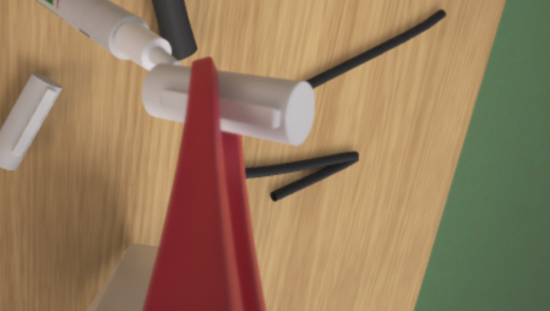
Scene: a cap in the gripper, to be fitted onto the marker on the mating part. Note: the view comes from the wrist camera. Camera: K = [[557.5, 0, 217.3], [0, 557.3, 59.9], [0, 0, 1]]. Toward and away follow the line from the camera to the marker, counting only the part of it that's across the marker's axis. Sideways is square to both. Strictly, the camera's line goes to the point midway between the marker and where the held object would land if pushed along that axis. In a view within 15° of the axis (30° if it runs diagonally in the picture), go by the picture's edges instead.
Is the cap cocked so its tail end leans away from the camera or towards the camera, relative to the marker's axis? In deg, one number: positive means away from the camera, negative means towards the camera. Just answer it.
8

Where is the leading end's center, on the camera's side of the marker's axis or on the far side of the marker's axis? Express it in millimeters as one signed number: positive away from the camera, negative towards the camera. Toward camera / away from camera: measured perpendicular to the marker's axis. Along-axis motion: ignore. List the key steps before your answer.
Leading end at x=159, y=89, marker at x=176, y=67
Gap along the axis ≈ 3.3 mm
Pushed straight on, it lands at x=152, y=84
Its miss has a component of 9.6 px towards the camera
Scale that way ≈ 3.12 px/mm
Offset = 9.6 / 3.12 = 3.1 mm
Final answer: -3.1

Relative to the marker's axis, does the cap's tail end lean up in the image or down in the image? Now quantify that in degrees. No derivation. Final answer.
19° up
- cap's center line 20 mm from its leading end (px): x=228, y=101
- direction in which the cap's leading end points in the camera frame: [-0.82, -0.10, 0.57]
